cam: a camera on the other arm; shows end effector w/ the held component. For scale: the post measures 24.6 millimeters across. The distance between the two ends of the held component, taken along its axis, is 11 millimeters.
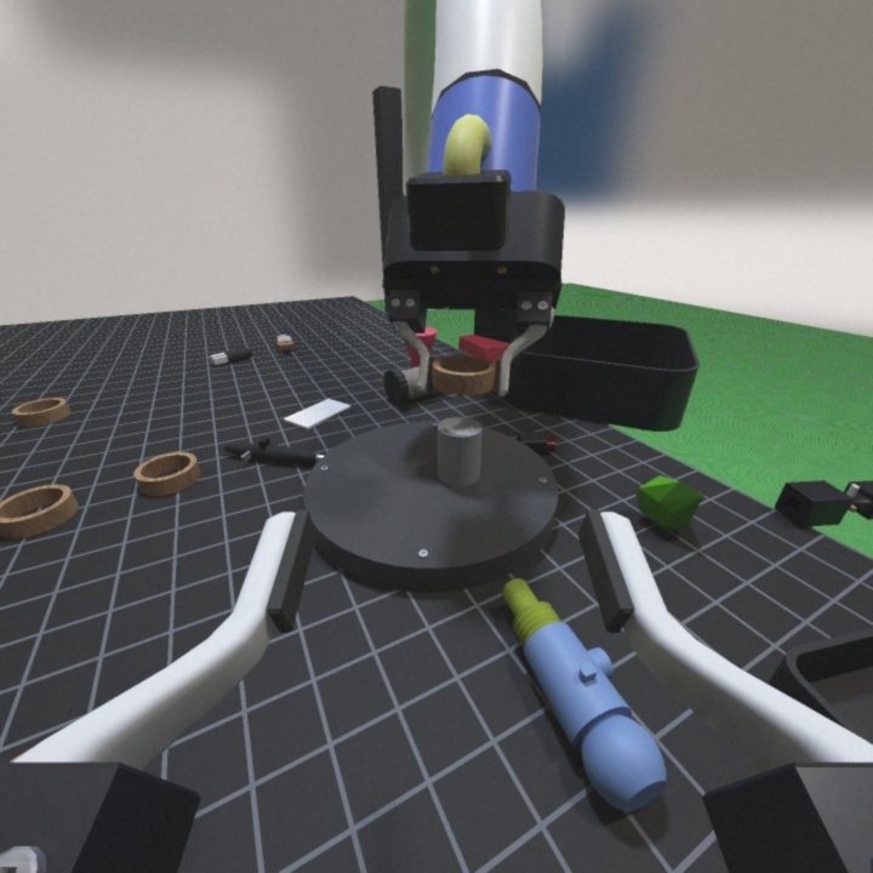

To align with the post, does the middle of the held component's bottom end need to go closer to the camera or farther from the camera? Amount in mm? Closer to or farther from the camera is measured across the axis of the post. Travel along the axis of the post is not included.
Closer, 8.7 mm
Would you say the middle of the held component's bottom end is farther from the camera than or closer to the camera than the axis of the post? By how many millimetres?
Farther, 8.7 mm
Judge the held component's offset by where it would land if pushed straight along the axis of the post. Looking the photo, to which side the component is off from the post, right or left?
Right
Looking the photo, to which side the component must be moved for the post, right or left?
Left
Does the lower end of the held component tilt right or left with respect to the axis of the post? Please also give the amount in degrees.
Left, 1°
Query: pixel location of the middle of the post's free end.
[460, 426]
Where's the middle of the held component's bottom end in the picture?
[463, 384]
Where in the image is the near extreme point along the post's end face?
[459, 437]
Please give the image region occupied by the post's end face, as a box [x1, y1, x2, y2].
[437, 416, 482, 437]
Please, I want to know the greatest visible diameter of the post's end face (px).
44 px
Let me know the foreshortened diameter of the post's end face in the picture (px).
20 px
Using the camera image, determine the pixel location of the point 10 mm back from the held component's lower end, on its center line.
[464, 366]
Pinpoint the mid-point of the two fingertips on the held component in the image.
[462, 392]
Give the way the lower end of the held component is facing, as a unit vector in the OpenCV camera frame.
[-0.02, 0.89, 0.46]
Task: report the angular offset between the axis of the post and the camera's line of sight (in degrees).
63°
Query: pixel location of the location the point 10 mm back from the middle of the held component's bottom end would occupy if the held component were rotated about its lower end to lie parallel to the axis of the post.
[463, 366]
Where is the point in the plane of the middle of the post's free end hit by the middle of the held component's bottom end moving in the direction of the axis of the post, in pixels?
[462, 419]
